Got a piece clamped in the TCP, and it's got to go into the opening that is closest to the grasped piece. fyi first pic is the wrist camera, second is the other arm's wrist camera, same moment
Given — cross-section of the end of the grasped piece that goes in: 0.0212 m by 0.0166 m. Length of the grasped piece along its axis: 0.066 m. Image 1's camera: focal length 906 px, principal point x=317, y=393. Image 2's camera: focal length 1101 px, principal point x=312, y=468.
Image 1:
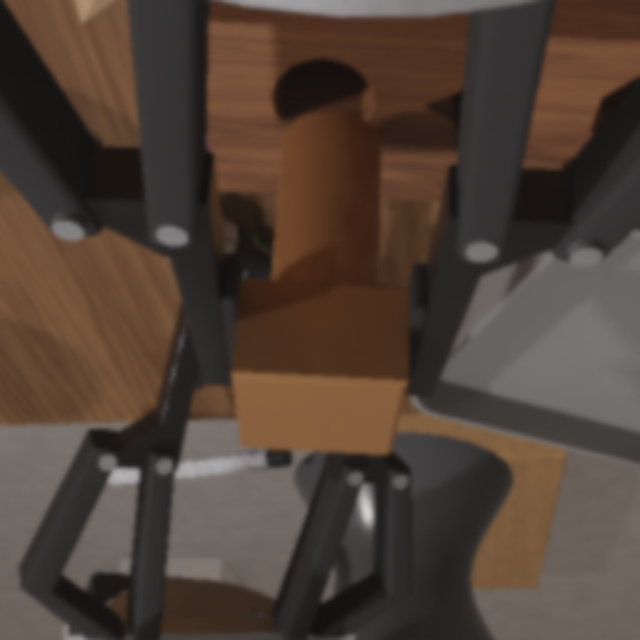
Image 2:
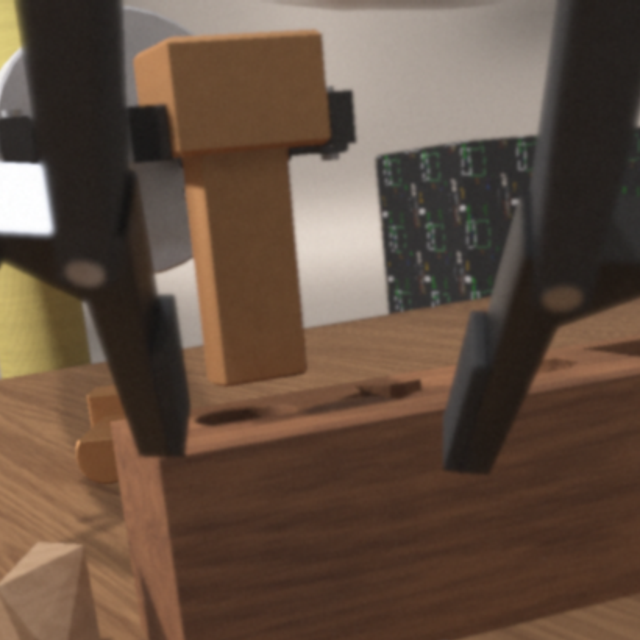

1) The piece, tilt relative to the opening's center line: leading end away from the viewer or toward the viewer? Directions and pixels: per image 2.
away

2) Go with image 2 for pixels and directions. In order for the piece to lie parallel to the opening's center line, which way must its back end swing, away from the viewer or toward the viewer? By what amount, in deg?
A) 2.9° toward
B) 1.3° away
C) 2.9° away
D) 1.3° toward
C

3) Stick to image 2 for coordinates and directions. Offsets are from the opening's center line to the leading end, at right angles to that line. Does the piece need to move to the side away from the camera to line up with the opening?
Yes

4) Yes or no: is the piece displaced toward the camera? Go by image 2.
Yes

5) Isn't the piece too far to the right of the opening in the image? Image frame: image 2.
Yes

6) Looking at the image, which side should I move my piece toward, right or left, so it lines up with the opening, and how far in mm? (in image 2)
Left, 3 mm

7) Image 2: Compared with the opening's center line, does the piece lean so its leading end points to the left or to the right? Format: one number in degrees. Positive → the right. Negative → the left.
-0.7
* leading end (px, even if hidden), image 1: x=332, y=144
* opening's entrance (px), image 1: x=323, y=101
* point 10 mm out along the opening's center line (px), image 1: x=321, y=134
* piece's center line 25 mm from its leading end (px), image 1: x=327, y=237
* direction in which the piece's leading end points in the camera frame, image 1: [0.05, -0.89, 0.46]
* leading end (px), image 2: x=257, y=376
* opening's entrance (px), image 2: x=245, y=414
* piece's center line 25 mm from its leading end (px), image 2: x=245, y=257
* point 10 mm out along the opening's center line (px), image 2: x=240, y=368
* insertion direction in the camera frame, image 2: [0.10, 0.97, 0.23]
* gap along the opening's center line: 8 mm
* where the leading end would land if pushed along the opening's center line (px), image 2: x=262, y=415
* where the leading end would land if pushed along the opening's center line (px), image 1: x=333, y=116
